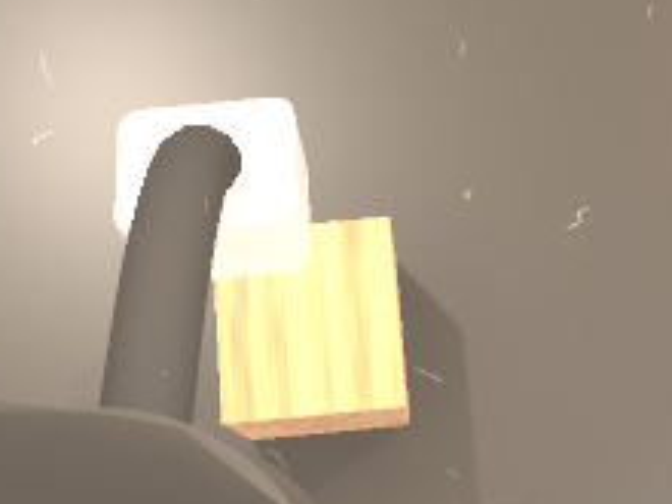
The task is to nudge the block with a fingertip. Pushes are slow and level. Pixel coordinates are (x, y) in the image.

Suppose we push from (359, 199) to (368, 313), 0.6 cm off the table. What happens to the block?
It slides, and turns clockwise by about 15° (seen from above).
